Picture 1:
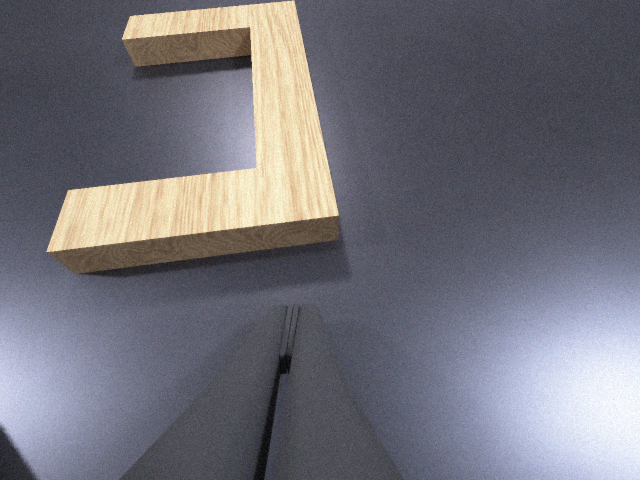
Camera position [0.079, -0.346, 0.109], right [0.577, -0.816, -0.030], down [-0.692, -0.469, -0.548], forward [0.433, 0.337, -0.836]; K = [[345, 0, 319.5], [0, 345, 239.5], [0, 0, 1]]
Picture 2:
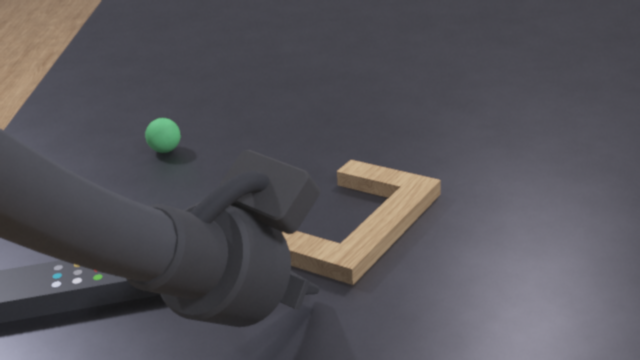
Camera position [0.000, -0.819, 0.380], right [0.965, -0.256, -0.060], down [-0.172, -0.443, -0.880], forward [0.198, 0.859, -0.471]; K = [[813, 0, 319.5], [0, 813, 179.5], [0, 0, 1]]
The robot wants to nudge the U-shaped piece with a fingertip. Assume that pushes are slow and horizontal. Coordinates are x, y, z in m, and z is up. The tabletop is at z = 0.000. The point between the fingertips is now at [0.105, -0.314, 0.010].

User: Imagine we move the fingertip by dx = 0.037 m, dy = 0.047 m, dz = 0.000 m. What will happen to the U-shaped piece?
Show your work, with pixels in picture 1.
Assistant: The push goes from [294, 311] to [257, 173].
In picture 1, it goes mostly up.
The center of mass is at [237, 100]. Projected to the push's height, it's at [236, 96].
The push's line passes through the center of mass.
Pushing up, through the center of mass, slides it with almost no turn.
Answer: It slides along with almost no turn.
